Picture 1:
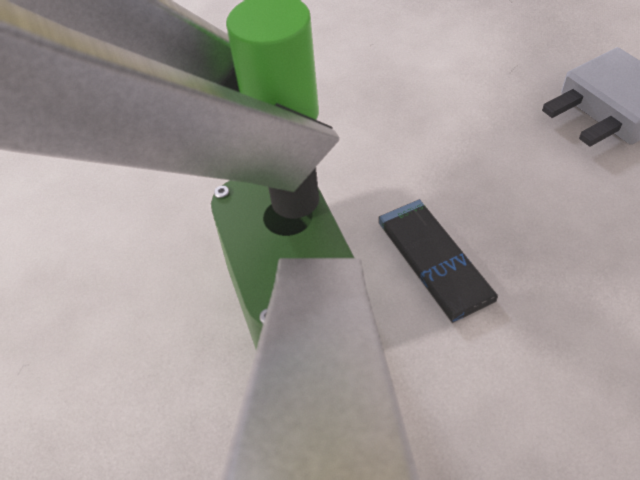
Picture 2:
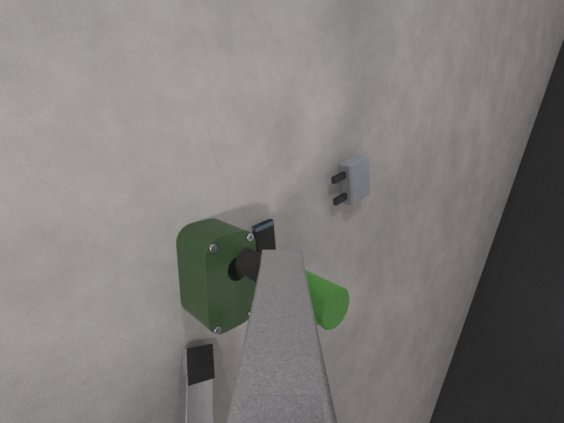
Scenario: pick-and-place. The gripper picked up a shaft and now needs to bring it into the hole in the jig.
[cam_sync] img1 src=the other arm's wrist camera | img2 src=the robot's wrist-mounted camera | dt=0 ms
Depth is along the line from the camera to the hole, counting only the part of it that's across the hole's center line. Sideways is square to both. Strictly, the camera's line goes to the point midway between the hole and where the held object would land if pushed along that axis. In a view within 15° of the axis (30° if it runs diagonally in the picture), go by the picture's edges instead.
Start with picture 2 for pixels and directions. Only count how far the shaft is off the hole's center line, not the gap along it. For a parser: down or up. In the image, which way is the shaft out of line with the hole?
up

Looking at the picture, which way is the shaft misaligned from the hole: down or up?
Up

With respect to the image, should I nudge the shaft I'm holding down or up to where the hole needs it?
down

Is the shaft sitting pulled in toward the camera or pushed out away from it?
Pushed out away from the camera, 1 mm.
